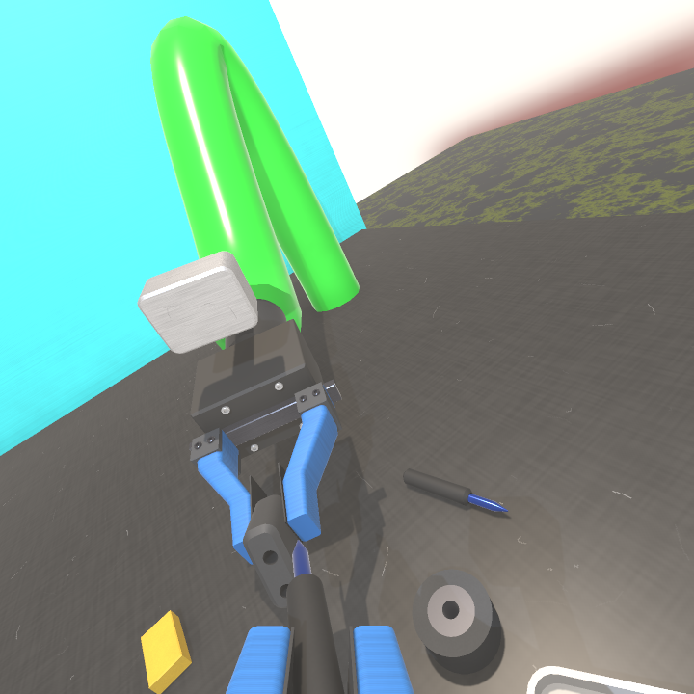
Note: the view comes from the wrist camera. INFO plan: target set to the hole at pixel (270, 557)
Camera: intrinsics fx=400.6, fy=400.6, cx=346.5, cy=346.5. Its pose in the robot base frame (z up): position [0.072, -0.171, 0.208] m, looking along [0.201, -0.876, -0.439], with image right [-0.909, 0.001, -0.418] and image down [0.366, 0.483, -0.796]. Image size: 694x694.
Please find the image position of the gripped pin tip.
[298, 541]
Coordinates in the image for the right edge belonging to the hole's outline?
[277, 559]
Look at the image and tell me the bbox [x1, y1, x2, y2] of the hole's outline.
[262, 550, 277, 564]
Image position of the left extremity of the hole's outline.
[262, 556]
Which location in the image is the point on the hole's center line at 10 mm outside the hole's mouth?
[266, 574]
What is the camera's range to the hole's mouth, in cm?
18.1 cm
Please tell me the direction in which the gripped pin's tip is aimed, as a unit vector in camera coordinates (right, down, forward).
[-0.19, -0.09, 0.98]
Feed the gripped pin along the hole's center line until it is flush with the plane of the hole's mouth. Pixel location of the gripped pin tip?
[302, 508]
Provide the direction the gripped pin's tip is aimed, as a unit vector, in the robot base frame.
[0.34, -0.90, -0.27]
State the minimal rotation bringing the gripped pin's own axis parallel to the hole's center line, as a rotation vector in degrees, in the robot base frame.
[4, 4, -7]
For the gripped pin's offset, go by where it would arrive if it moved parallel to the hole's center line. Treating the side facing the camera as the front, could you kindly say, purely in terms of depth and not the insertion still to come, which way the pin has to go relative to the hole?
Toward the back
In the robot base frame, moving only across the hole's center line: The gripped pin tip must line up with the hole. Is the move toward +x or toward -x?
+x
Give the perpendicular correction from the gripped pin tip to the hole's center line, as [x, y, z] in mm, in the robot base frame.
[19.3, 8.5, -10.9]
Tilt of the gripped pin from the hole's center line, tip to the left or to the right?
Left
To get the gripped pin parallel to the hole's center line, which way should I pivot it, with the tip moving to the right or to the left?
Right
